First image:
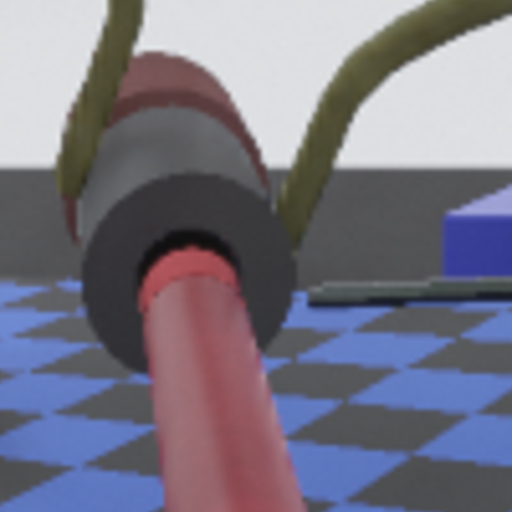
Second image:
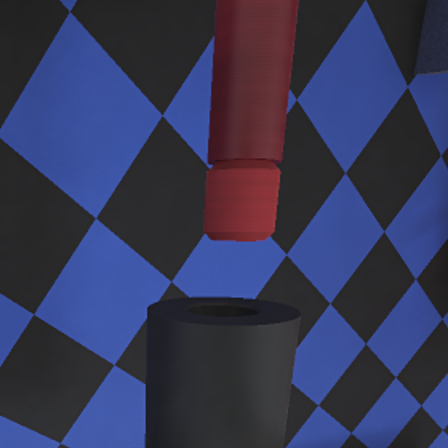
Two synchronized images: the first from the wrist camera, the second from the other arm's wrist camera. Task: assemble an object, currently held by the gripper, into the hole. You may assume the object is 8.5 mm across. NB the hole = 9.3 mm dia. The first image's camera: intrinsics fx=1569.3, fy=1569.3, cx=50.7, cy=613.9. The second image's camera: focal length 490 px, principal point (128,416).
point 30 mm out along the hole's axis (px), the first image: (219,394)
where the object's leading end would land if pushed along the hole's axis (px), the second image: (231,310)
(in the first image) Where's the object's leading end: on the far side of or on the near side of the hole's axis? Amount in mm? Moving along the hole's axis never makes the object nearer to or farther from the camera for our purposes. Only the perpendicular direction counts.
near side, 1.5 mm
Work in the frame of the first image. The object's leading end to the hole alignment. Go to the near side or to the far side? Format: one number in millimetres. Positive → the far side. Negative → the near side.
1.5
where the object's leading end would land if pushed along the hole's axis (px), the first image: (182,267)
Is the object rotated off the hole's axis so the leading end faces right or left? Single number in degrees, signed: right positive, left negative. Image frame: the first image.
1
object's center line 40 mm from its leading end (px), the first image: (229,486)
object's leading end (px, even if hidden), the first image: (189,294)
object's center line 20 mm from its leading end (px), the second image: (253,43)
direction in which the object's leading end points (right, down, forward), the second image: [0.00, 0.93, 0.37]
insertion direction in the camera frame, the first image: [0.00, -0.47, 0.88]
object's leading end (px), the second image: (237,240)
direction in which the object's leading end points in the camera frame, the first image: [0.01, -0.49, 0.87]
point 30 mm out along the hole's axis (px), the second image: (242,29)
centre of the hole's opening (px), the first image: (188,281)
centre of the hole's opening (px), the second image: (222,309)
